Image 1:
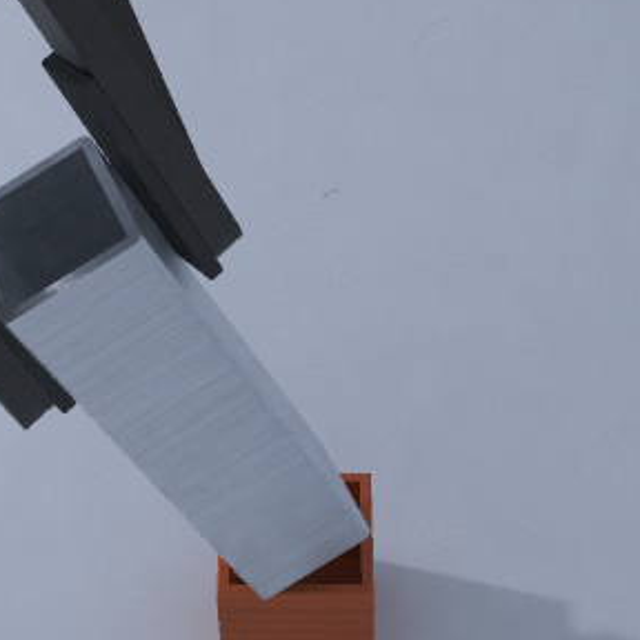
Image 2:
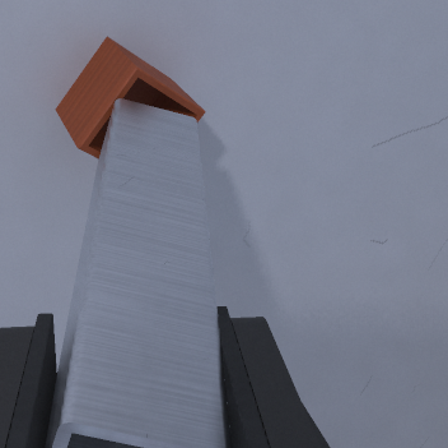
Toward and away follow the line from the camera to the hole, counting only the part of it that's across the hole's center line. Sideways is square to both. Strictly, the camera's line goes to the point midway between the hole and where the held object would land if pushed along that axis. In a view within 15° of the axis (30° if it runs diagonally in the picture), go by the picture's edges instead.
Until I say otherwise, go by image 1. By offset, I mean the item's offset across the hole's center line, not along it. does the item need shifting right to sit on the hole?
yes
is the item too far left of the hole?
yes
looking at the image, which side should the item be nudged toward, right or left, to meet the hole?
right
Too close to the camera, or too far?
Too close.
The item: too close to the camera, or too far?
Too close
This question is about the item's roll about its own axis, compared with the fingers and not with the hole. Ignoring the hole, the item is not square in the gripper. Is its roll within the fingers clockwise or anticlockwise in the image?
Clockwise
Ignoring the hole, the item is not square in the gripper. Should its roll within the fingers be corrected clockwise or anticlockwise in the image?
Anticlockwise
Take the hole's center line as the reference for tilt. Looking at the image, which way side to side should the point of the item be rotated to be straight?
Left
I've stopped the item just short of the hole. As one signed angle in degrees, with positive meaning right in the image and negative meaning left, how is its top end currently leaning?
-19°
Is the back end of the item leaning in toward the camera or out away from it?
toward
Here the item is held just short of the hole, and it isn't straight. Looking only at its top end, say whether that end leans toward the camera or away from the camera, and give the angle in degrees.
Toward the camera, 12°
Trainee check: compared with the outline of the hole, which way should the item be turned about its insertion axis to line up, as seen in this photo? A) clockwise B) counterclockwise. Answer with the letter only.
A
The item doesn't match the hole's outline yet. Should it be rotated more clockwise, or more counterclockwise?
It should be rotated more clockwise.
